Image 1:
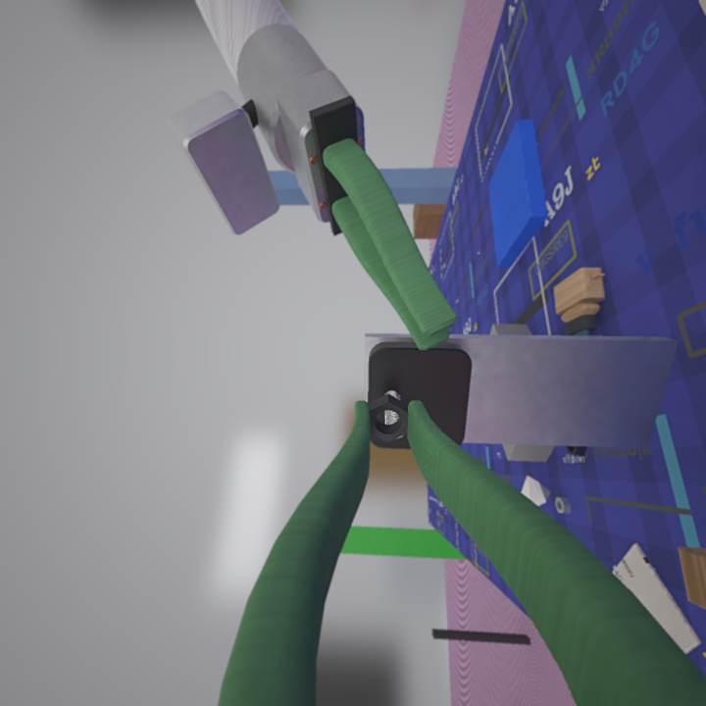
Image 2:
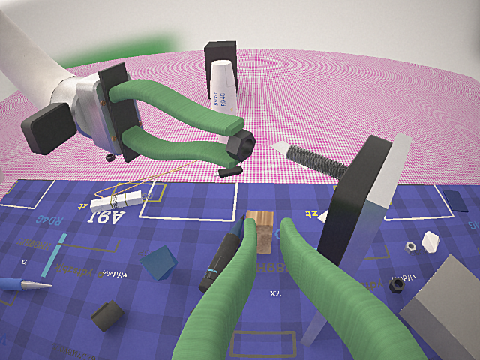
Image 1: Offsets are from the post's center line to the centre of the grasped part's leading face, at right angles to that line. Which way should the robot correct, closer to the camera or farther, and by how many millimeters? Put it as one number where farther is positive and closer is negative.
+19 mm
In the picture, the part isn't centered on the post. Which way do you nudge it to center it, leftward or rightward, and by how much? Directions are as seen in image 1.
Rightward, 3 mm
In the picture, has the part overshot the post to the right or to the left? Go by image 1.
It has overshot to the left.
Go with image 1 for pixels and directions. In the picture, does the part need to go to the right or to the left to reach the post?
It needs to go to the right.
